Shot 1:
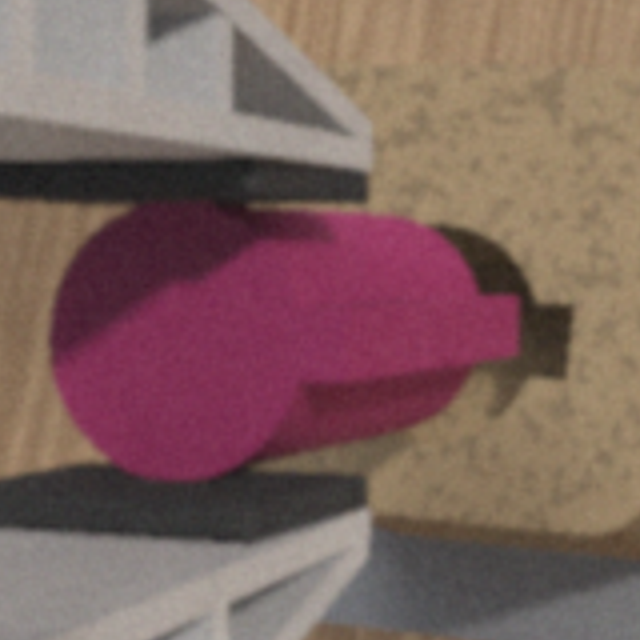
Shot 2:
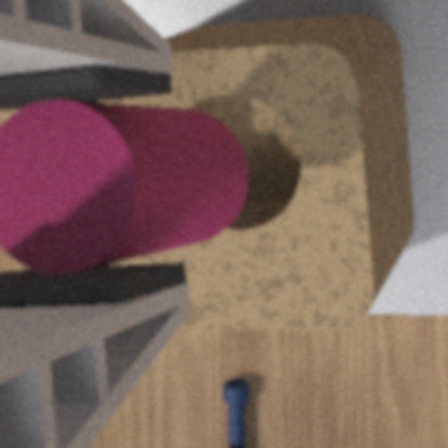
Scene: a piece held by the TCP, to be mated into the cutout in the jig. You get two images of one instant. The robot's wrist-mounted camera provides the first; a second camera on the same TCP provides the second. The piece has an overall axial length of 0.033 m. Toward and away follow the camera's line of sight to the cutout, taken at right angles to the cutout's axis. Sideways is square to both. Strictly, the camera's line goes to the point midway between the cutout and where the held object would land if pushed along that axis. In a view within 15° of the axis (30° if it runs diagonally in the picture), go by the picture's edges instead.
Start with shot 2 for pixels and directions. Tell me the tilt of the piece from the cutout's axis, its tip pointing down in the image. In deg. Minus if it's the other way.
12
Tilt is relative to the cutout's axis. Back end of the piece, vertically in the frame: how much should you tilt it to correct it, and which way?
12°, down
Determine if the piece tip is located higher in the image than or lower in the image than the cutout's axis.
higher
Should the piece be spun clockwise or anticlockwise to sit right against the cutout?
clockwise
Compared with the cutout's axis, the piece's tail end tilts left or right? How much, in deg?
1 degree left
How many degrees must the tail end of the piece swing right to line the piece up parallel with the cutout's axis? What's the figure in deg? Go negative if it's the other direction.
1
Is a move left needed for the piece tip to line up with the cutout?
no
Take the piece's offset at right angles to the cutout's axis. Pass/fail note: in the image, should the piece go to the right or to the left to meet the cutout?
To the right
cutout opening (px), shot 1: [431, 333]
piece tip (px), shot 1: [377, 323]
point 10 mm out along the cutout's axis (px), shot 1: [389, 309]
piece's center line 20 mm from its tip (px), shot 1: [264, 332]
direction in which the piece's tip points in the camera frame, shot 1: [0.36, 0.01, 0.93]
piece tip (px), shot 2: [182, 176]
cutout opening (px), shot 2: [233, 162]
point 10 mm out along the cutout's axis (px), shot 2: [207, 181]
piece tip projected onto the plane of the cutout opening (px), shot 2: [223, 148]
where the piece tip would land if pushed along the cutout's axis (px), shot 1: [442, 358]
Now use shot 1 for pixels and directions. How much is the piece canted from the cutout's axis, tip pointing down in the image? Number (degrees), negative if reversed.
-11
